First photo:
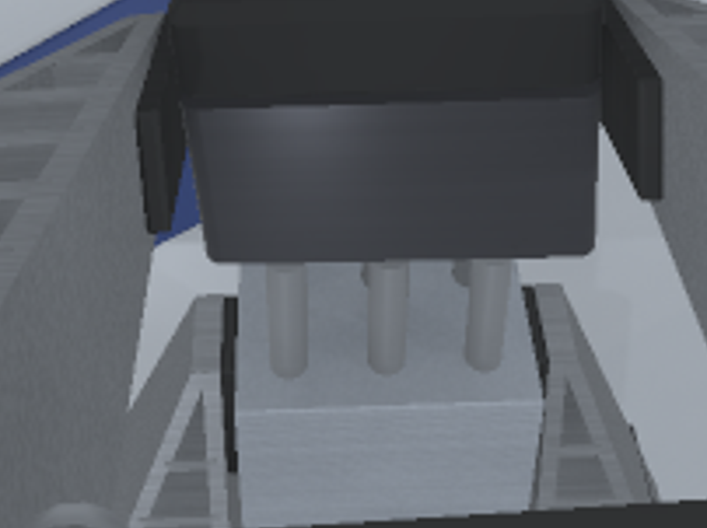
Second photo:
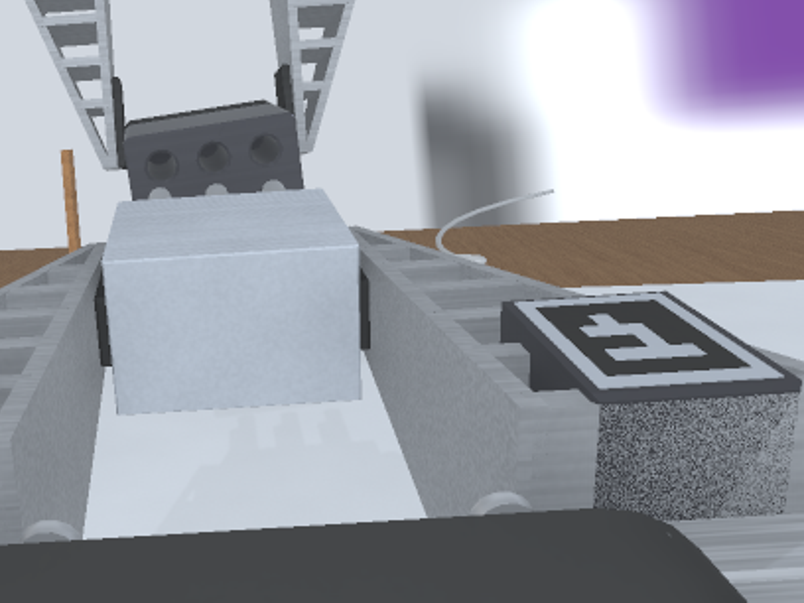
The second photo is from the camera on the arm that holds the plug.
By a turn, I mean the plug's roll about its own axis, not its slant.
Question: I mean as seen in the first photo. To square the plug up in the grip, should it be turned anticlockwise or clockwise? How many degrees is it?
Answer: 0°
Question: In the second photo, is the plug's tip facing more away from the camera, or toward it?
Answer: away
